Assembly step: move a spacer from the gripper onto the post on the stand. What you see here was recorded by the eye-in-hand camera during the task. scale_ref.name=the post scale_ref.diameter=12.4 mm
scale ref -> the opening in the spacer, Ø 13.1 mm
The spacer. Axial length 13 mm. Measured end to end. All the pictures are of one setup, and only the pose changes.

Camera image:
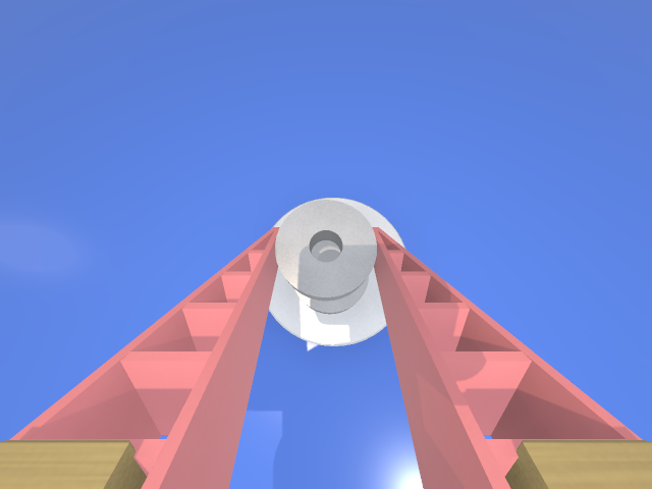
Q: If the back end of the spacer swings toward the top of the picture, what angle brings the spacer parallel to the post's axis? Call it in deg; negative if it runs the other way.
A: 0

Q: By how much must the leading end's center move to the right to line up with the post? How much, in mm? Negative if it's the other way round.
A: 2.2

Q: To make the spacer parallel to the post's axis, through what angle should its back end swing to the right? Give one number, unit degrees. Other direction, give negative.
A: 0

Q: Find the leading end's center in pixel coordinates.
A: (326, 254)

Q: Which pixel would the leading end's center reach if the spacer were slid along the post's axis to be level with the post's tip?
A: (326, 255)

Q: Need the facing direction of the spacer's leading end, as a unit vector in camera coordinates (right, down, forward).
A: [0.00, 0.30, 0.95]

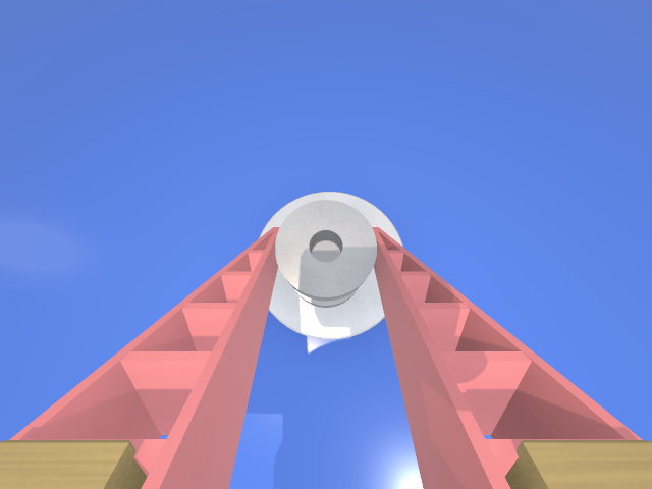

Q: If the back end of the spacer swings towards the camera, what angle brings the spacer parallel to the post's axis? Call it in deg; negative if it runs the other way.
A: 0

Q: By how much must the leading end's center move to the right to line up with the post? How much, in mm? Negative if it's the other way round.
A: 0.0

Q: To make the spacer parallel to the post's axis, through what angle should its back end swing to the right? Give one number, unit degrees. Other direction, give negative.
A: 0

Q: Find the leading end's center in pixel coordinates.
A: (326, 254)

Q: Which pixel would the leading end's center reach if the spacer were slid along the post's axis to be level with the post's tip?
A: (326, 254)

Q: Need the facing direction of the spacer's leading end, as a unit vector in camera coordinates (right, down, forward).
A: [0.00, 0.30, 0.95]

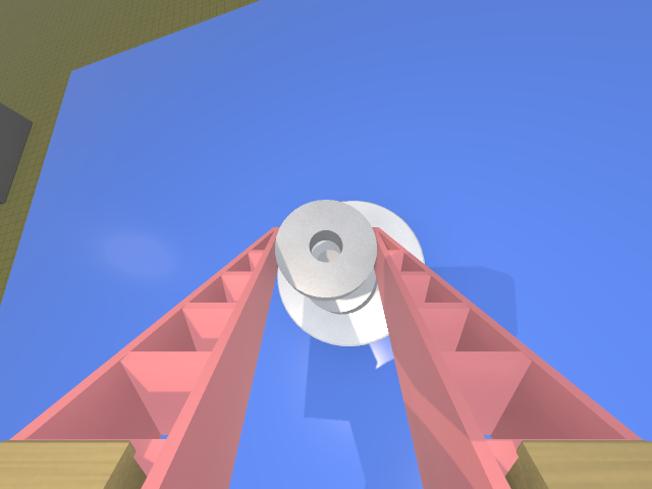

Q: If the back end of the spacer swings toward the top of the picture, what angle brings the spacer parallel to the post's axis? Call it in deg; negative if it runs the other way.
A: 2

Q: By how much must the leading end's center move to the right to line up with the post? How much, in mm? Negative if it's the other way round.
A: -0.1

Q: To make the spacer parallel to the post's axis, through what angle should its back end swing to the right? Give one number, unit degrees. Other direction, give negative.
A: -13

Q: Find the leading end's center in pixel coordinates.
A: (326, 254)

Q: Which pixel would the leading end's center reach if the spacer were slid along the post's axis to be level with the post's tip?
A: (329, 258)

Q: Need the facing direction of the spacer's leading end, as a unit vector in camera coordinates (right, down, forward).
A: [0.00, 0.30, 0.95]

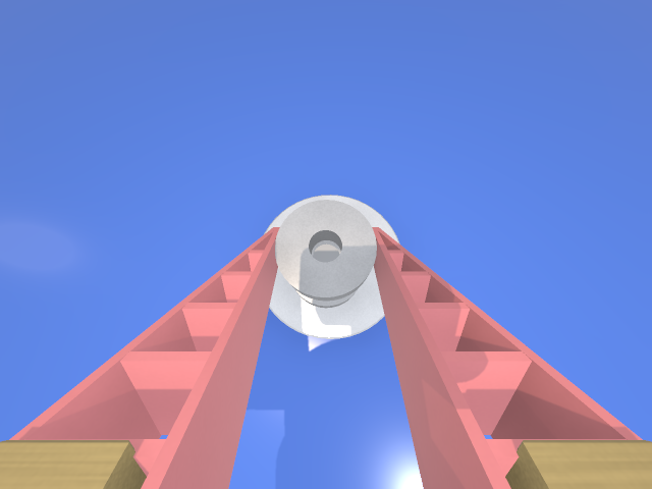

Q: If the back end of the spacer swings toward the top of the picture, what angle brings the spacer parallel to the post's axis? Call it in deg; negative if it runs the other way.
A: 0

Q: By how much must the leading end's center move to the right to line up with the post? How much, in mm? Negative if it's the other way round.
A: 0.0

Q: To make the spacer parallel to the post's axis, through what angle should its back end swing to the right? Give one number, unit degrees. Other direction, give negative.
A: 2

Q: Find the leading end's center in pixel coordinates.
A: (326, 254)

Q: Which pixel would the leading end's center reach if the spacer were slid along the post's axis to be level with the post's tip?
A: (326, 257)

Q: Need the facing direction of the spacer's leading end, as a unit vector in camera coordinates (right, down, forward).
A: [0.03, 0.30, 0.95]

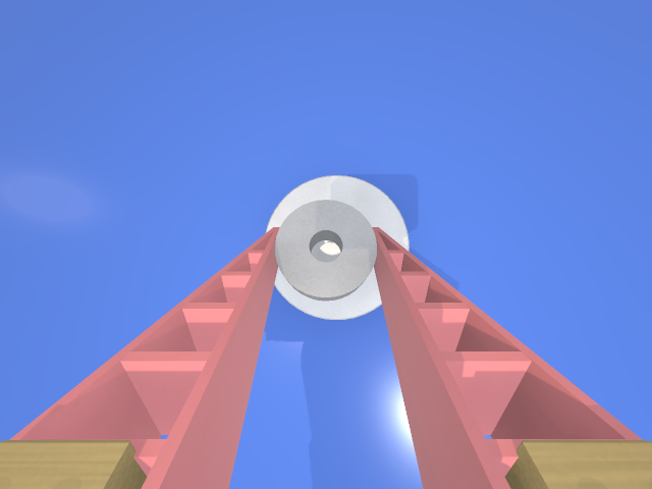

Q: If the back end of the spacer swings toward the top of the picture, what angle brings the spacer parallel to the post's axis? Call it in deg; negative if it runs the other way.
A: -13

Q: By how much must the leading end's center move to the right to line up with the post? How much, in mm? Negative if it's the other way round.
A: 1.9

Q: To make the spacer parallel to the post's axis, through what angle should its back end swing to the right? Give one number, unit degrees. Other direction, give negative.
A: -2

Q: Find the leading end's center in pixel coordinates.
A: (326, 254)

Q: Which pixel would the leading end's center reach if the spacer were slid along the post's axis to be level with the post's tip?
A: (326, 255)

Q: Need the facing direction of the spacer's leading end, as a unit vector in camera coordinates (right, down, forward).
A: [0.00, 0.30, 0.95]

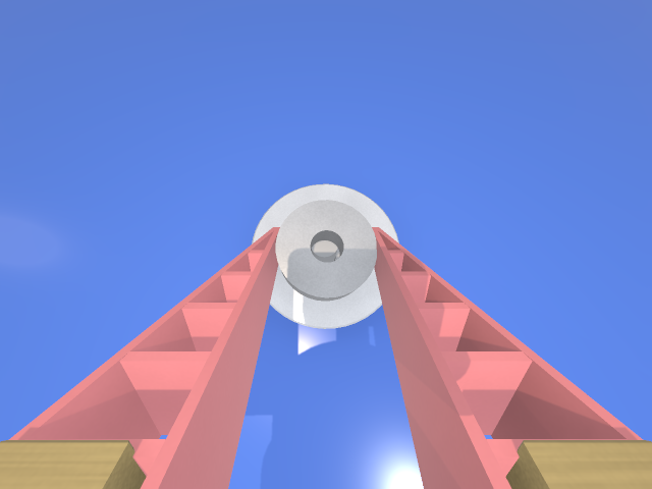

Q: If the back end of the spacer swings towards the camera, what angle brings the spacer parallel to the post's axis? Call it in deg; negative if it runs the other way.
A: 0

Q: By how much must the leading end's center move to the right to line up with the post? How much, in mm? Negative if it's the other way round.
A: -0.8

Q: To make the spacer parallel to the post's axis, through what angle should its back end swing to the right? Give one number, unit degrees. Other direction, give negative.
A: -2

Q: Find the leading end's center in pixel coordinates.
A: (324, 254)

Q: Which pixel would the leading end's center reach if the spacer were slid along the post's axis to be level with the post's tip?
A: (324, 255)

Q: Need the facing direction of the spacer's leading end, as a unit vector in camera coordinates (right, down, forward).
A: [-0.07, 0.29, 0.95]

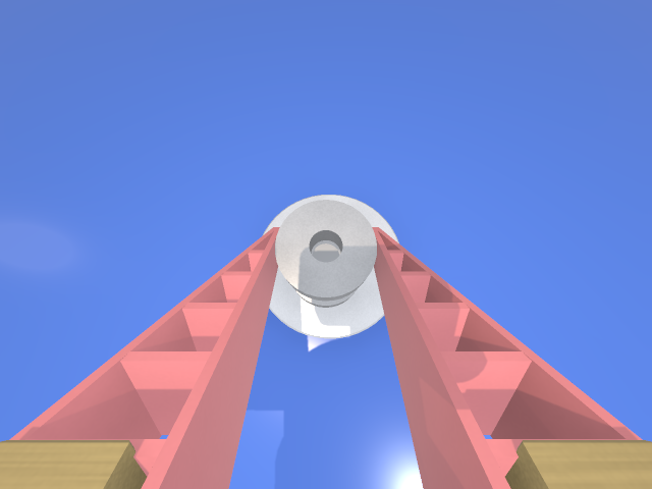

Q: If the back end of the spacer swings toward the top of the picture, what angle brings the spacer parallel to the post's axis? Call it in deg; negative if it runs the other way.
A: 0

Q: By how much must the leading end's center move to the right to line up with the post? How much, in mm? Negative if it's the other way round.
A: 0.0

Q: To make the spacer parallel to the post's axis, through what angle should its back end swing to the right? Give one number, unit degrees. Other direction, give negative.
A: 0

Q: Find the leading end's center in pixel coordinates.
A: (326, 254)

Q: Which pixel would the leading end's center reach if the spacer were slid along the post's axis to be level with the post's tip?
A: (325, 257)

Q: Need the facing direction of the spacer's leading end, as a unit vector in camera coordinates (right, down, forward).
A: [0.00, 0.30, 0.95]

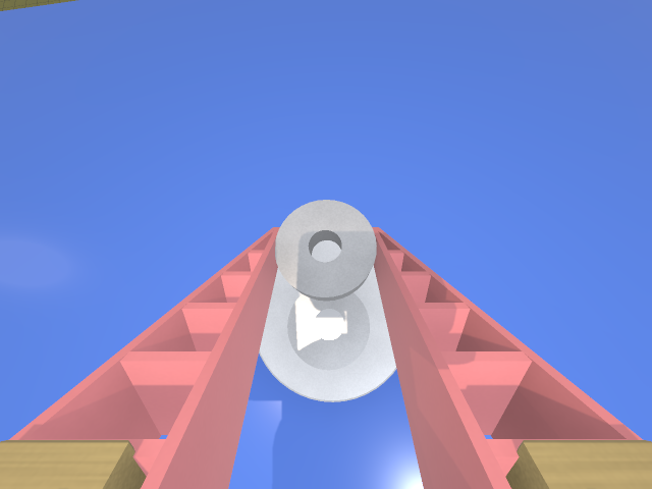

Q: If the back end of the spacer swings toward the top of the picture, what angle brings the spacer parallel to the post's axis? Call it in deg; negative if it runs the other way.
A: 0

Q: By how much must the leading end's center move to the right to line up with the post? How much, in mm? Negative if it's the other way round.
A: 0.9

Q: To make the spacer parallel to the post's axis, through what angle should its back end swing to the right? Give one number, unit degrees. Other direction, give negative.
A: 3

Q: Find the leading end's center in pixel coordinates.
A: (326, 254)

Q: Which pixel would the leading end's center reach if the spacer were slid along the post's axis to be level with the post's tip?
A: (326, 255)

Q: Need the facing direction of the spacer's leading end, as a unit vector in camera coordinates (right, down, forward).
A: [0.05, 0.30, 0.95]
